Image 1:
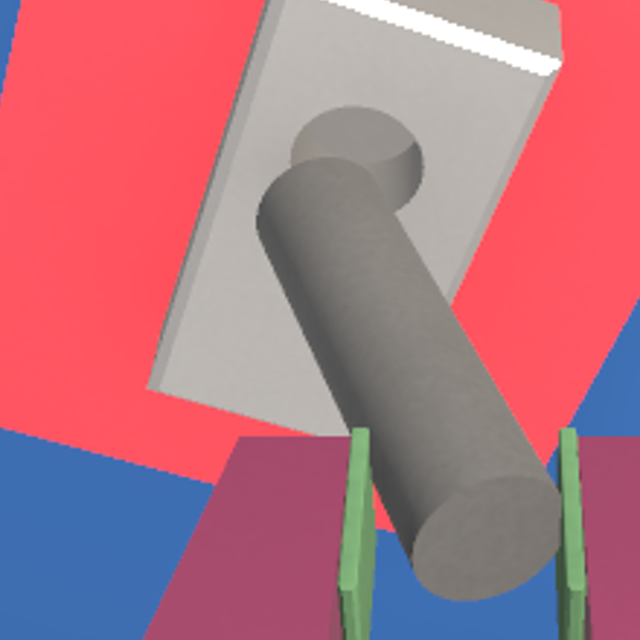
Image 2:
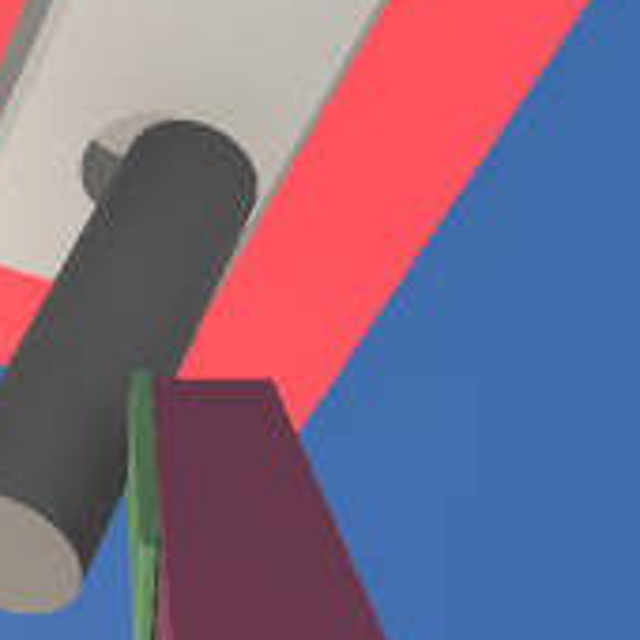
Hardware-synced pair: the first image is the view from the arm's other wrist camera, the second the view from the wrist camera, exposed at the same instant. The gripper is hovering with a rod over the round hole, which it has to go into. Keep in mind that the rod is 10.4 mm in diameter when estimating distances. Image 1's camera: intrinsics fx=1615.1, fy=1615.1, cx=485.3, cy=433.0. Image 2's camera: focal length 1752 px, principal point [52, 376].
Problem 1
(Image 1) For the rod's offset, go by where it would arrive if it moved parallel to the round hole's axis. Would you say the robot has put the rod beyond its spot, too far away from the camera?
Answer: Yes

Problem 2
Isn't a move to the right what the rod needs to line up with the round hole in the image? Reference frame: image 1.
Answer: Yes

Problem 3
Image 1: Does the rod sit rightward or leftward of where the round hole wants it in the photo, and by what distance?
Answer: Leftward, 2 mm

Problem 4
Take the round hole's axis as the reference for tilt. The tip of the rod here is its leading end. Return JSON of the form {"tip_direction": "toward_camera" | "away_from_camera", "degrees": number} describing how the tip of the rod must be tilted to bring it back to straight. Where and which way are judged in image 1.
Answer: {"tip_direction": "toward_camera", "degrees": 4}

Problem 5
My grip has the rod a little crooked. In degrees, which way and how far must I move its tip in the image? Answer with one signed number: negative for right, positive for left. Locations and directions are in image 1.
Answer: -20°

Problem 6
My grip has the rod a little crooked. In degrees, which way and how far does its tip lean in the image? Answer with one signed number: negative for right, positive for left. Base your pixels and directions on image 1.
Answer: 20°

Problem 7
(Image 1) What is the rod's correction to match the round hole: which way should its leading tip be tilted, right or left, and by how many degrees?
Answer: Right, 20 degrees
